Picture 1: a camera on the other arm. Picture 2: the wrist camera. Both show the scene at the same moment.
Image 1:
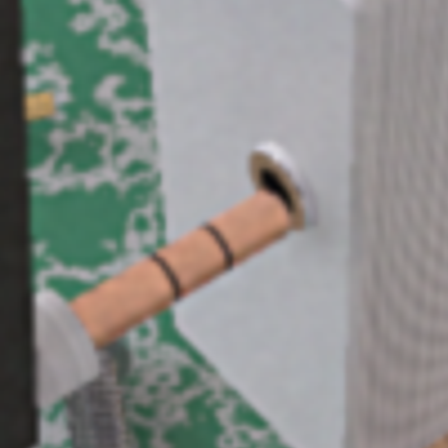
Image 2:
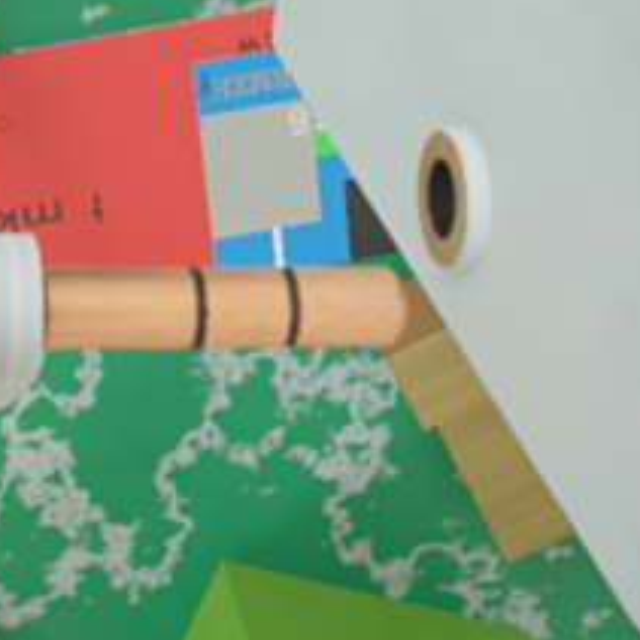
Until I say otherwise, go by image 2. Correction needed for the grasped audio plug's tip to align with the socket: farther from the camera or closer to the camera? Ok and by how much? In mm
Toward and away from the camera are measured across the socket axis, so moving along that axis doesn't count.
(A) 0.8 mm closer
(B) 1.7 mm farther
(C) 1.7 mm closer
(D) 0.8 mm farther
B
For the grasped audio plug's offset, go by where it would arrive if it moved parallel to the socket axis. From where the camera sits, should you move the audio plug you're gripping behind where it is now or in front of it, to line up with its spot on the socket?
Behind
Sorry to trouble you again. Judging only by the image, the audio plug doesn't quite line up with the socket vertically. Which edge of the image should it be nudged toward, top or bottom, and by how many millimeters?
Top, 8.7 mm
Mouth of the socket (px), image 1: (276, 191)
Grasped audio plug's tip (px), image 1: (278, 210)
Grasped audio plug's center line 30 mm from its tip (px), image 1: (70, 333)
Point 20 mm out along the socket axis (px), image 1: (146, 270)
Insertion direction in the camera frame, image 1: [0.80, -0.52, 0.29]
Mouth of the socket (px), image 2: (441, 198)
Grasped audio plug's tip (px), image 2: (397, 306)
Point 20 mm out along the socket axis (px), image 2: (206, 200)
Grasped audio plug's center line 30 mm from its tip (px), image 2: (31, 308)
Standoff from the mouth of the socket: 4.9 mm
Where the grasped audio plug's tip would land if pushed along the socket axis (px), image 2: (455, 305)
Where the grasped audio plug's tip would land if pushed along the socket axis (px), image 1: (310, 191)
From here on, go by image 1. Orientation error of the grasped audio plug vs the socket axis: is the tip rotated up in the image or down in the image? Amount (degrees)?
Down, 0.8°
